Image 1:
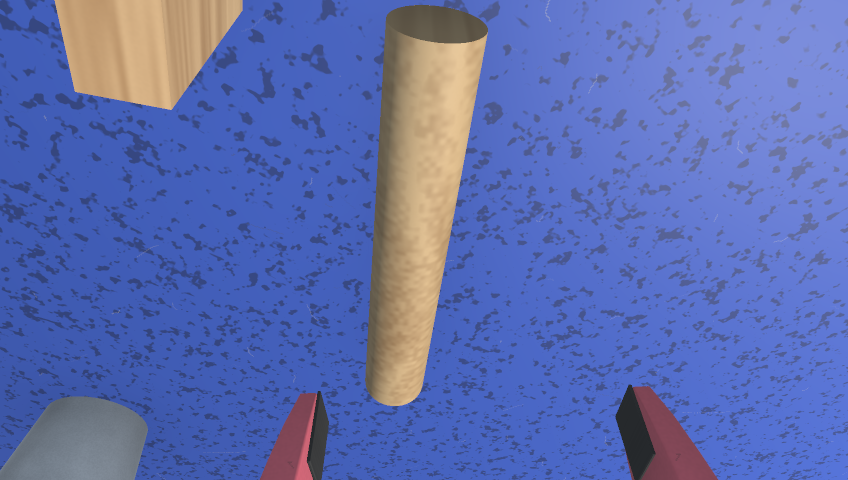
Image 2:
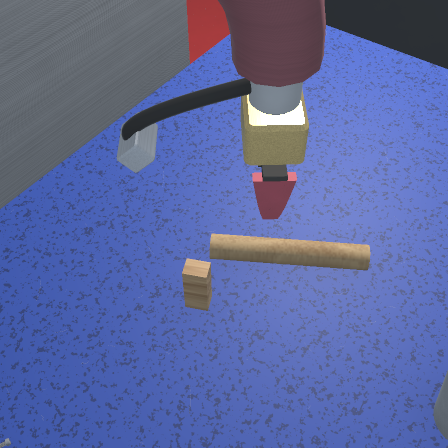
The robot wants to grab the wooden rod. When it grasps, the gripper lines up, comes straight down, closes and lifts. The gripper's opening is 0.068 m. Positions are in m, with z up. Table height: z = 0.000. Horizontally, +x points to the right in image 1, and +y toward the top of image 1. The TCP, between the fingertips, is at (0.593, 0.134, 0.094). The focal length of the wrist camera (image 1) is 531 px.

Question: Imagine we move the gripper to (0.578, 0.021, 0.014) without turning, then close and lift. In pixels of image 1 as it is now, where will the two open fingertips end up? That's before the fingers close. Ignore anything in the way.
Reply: (345, 383) and (486, 380)

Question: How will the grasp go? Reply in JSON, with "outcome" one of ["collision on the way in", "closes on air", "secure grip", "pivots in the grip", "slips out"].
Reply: {"outcome": "secure grip"}

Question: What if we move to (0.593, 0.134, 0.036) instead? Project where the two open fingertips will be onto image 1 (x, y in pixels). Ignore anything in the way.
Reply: (349, 238) and (567, 234)

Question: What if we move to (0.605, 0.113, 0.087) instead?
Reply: (384, 425) and (640, 420)

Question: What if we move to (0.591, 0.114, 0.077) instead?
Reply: (334, 392) and (578, 387)

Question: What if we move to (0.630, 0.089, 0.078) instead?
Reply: (472, 437) and (690, 432)
